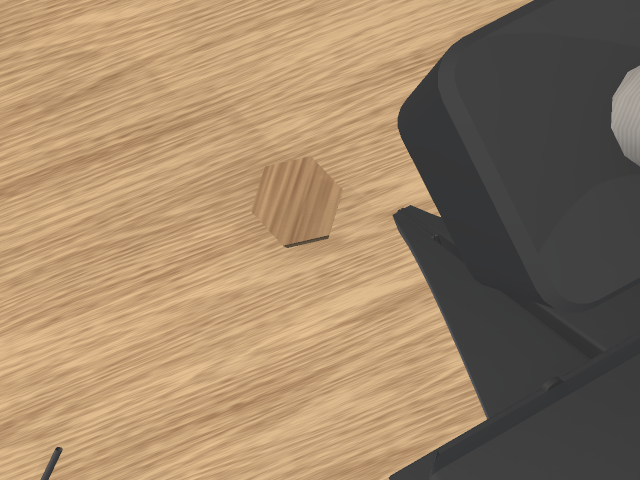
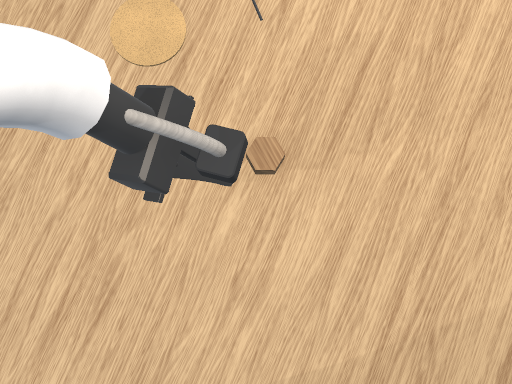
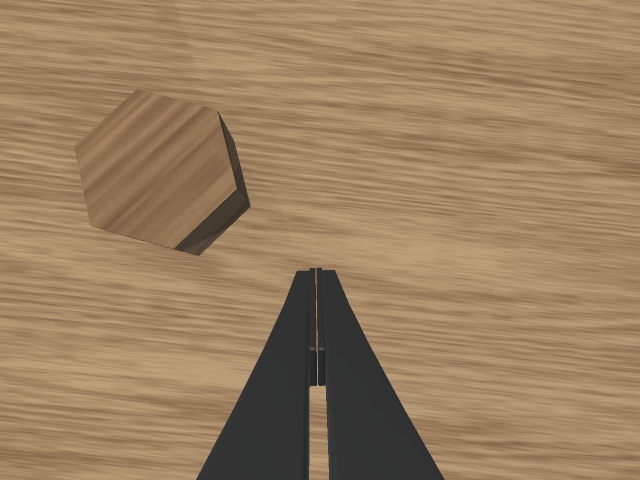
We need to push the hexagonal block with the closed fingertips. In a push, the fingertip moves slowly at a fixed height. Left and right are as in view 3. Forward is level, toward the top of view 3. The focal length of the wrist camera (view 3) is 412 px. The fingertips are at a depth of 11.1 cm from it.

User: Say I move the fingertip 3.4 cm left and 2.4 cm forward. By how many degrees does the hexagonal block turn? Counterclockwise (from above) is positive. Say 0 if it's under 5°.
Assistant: 0
